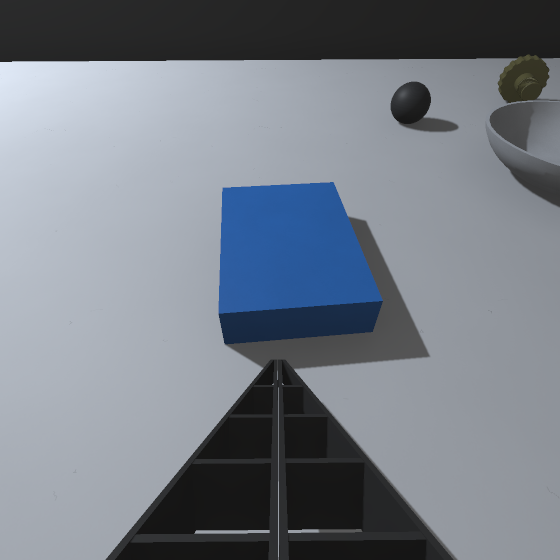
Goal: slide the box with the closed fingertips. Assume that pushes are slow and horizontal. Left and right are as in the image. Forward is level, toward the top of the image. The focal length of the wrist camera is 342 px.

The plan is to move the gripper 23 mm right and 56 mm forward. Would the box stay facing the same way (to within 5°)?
No
